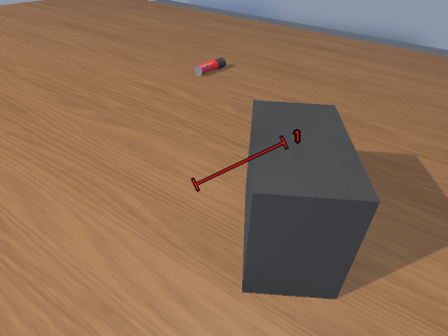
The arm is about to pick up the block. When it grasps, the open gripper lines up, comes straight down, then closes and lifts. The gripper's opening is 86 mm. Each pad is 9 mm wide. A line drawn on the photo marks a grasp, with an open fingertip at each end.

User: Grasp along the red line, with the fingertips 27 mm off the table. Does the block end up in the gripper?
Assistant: No
